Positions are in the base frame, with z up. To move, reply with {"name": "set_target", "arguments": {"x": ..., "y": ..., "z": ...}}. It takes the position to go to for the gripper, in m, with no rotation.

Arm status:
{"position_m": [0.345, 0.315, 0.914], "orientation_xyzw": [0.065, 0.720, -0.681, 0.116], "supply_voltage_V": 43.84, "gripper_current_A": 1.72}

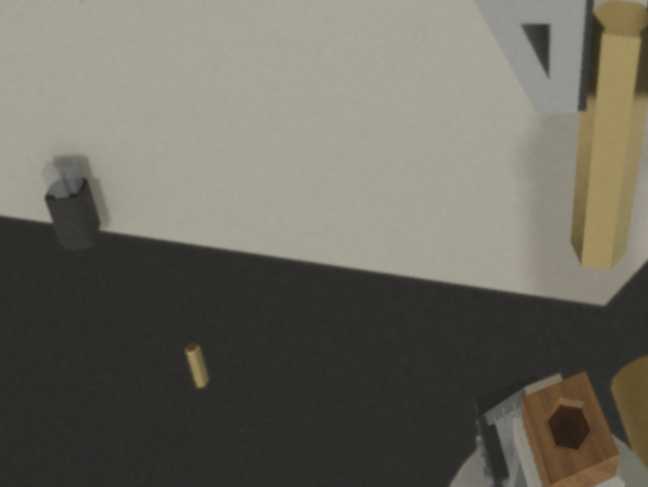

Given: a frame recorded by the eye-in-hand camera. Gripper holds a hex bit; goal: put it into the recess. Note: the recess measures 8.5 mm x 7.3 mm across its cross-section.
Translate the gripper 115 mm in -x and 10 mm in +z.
{"name": "set_target", "arguments": {"x": 0.230, "y": 0.315, "z": 0.924}}

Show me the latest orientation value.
[0.065, 0.720, -0.681, 0.116]
